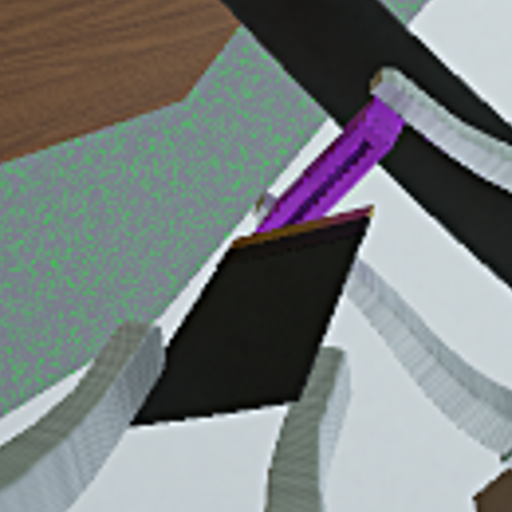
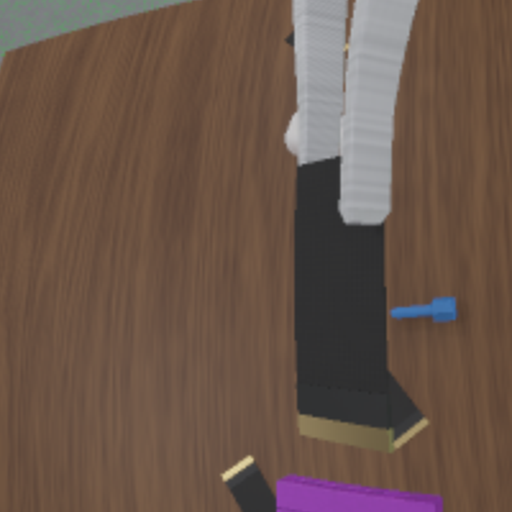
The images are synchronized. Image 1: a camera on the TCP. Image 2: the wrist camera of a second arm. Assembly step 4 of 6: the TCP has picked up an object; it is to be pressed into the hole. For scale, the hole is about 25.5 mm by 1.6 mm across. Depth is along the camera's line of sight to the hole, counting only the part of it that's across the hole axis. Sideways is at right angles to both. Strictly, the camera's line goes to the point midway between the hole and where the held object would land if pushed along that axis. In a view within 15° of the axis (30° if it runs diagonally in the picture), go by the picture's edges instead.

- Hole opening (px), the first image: (319, 193)
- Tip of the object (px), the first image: (302, 225)
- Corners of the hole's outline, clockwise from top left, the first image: (364, 139), (371, 146), (276, 244), (269, 237)
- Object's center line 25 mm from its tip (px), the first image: (261, 303)
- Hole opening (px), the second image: (357, 489)
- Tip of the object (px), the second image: (343, 442)
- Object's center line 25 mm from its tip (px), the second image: (336, 303)
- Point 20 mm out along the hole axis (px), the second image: (360, 381)
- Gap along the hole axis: 8.5 mm
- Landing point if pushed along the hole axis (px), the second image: (342, 488)
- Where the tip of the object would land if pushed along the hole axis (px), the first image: (314, 207)
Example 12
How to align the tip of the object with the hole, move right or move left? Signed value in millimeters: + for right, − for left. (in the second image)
2.8
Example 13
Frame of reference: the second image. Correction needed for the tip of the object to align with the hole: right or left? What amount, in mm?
2.8 mm right
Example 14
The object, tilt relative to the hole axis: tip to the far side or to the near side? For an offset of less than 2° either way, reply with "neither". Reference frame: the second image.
neither
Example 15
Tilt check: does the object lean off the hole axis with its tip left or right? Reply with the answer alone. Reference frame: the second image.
Right
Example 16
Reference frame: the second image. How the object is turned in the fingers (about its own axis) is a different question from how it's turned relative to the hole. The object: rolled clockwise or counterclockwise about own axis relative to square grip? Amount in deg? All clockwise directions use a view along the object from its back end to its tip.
20° counterclockwise
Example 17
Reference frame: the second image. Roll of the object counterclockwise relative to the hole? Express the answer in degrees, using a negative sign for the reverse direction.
-28
